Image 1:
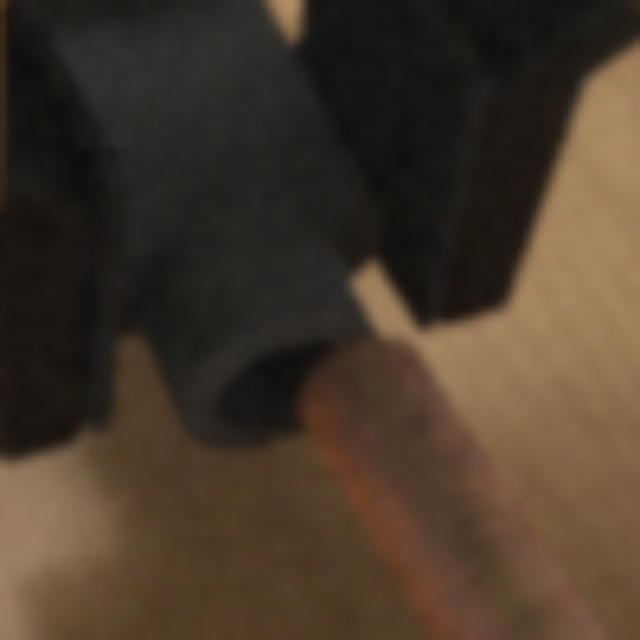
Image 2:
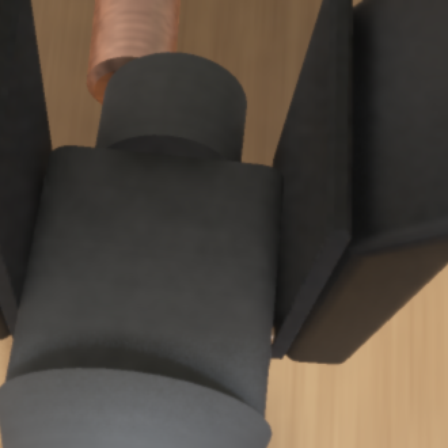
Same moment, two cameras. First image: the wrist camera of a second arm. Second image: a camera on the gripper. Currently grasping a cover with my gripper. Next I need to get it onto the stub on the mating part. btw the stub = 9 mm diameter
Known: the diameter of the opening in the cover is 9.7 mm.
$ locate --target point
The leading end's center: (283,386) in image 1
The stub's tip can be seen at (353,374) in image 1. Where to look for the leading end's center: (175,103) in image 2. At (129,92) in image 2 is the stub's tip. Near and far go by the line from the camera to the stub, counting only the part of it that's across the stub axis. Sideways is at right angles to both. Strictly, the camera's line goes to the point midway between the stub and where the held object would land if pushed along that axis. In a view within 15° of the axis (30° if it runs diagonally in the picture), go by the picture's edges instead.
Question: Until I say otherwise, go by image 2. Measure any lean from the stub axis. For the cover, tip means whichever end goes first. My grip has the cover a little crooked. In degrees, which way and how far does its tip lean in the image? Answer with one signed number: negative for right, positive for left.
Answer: -3°
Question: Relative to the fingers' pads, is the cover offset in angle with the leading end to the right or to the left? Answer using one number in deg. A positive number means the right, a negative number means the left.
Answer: +3
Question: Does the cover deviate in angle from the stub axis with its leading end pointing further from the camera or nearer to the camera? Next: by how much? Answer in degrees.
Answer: 5° further
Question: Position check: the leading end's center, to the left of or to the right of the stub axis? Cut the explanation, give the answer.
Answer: right
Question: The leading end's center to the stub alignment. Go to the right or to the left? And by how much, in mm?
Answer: 5 mm left
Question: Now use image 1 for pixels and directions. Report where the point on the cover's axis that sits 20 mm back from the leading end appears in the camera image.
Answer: (177,164)
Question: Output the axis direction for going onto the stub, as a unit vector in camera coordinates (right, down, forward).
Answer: [0.41, 0.63, -0.66]
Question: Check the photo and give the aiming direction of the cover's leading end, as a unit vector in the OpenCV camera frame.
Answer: [0.35, 0.71, -0.61]
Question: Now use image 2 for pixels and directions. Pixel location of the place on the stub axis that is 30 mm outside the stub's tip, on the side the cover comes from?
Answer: (103,373)
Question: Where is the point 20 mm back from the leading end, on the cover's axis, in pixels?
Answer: (150,276)
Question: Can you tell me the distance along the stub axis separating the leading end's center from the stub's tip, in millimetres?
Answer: 1
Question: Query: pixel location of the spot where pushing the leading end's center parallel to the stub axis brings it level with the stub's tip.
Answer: (175,95)
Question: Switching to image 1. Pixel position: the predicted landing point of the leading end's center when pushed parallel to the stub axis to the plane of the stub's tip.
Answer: (289,396)
